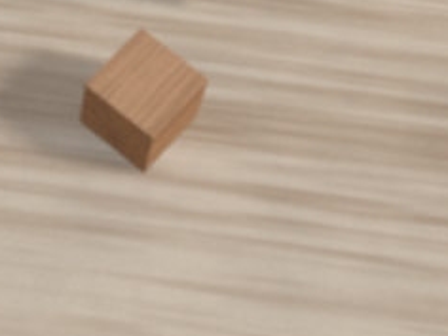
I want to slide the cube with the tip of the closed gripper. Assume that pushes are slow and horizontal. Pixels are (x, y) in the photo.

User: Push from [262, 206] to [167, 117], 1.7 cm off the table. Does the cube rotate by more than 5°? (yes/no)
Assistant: no
